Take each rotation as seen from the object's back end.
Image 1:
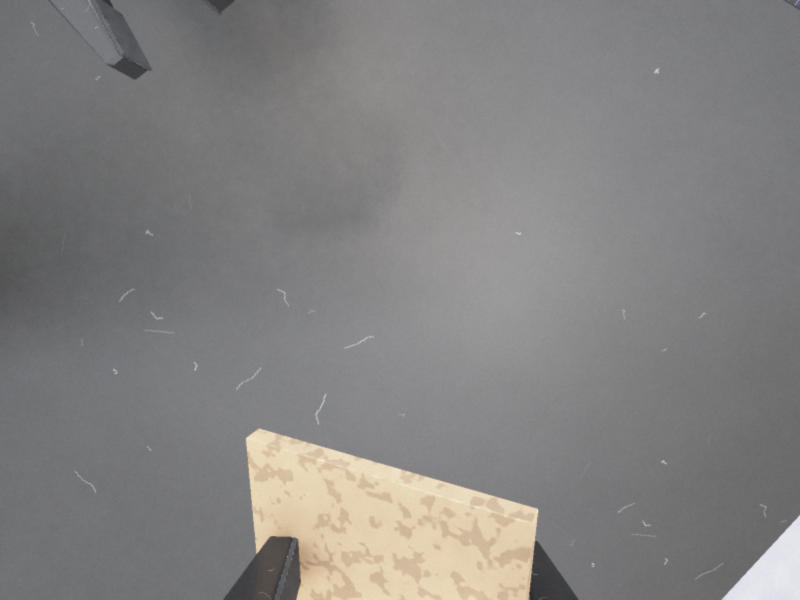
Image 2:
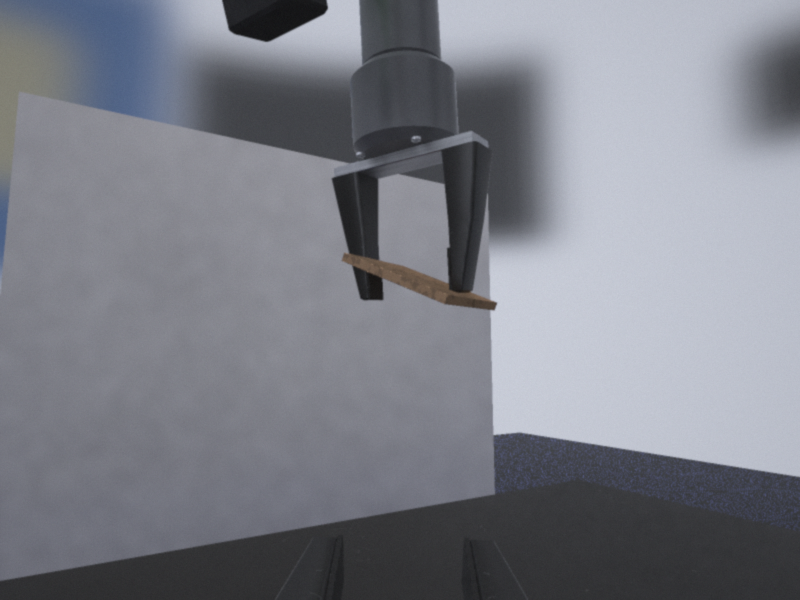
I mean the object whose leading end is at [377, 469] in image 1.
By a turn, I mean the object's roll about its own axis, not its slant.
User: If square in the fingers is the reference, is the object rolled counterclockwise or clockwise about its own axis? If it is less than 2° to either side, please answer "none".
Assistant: counterclockwise
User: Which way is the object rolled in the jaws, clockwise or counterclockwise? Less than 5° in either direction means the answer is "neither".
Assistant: counterclockwise
